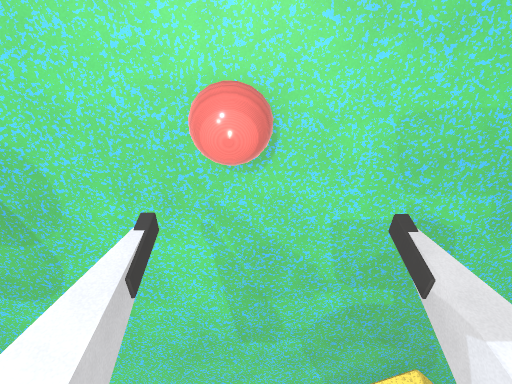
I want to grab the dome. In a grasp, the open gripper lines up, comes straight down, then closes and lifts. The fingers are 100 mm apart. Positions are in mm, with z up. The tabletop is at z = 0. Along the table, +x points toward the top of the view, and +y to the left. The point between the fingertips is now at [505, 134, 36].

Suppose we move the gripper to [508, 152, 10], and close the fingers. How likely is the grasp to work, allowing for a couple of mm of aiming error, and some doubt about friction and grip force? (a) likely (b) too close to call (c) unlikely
c

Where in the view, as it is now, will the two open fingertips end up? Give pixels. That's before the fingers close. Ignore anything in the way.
[132, 182] and [337, 183]

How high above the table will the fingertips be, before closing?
10 mm
